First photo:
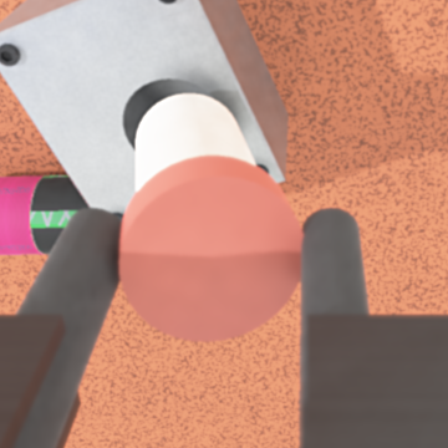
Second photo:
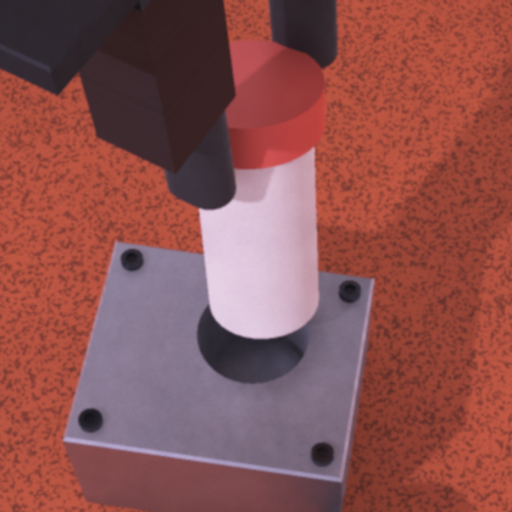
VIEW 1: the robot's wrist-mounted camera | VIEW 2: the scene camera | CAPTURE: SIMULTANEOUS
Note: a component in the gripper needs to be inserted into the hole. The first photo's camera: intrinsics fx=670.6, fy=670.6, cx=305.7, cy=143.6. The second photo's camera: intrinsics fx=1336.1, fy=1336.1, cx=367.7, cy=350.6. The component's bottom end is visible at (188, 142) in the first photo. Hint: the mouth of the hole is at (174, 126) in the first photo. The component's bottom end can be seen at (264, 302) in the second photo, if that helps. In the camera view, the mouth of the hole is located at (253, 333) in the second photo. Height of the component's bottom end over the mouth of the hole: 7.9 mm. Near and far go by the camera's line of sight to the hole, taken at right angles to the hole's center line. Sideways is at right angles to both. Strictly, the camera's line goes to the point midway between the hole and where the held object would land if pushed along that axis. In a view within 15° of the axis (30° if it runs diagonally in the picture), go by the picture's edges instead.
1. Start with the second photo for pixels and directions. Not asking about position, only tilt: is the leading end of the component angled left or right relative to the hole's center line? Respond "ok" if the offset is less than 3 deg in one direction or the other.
ok
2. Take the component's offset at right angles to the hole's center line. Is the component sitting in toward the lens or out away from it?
out
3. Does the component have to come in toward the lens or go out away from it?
in
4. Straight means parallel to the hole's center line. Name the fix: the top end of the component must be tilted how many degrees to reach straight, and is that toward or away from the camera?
17 degrees toward the camera
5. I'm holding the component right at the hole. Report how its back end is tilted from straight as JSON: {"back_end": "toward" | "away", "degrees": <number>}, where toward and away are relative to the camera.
{"back_end": "away", "degrees": 17}
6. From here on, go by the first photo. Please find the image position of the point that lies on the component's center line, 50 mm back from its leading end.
(208, 229)
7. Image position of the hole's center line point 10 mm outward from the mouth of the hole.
(167, 145)
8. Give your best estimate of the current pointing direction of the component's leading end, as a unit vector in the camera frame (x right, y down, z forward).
[-0.23, -0.32, 0.92]
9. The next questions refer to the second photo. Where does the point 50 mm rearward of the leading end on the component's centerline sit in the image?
(252, 132)
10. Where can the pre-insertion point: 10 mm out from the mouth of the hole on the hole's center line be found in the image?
(252, 313)
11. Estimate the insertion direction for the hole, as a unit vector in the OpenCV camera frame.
[-0.05, 0.46, 0.89]
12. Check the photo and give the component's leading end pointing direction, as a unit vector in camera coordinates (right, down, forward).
[-0.01, 0.69, 0.72]
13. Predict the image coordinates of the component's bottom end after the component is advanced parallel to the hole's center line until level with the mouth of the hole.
(265, 318)
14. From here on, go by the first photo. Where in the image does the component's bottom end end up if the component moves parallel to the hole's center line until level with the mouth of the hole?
(193, 127)
